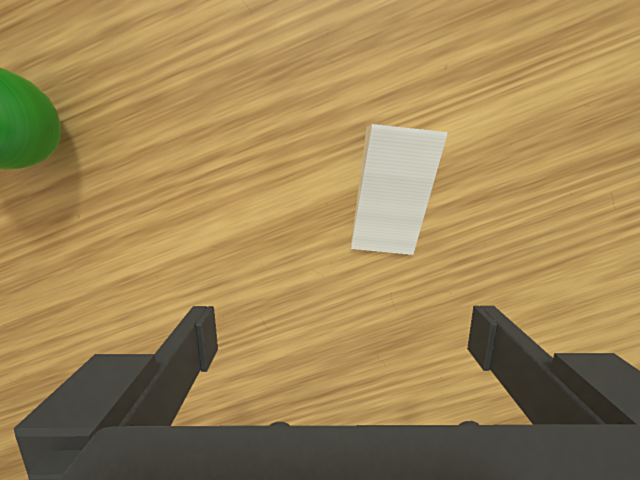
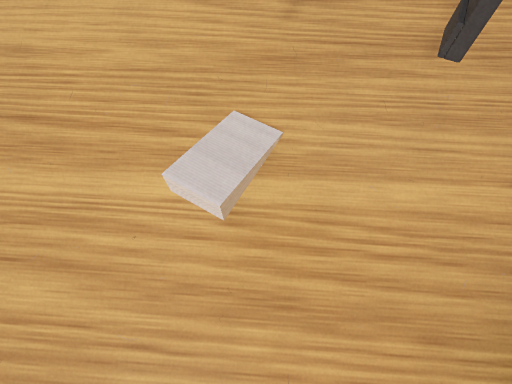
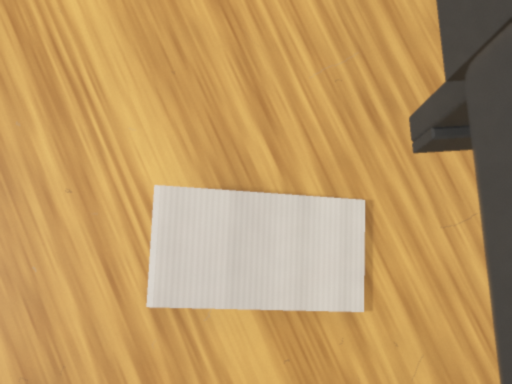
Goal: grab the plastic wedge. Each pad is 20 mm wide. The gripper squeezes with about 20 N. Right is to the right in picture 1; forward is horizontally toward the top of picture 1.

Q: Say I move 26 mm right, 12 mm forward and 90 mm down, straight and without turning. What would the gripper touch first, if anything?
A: The table
